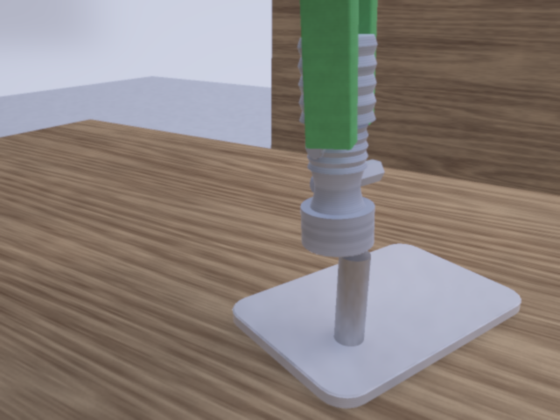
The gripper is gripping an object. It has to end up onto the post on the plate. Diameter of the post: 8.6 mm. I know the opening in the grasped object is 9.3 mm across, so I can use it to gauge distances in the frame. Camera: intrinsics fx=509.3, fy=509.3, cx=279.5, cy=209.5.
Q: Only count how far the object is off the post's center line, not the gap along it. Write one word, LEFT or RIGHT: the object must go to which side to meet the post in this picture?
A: RIGHT
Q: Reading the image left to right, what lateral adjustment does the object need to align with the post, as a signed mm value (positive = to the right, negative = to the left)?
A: +4.8 mm
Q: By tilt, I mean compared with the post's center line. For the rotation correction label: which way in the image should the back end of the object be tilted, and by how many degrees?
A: Right, 3°
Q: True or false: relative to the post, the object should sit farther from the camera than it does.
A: True
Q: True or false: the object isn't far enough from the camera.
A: True
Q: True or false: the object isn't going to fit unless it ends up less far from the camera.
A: False
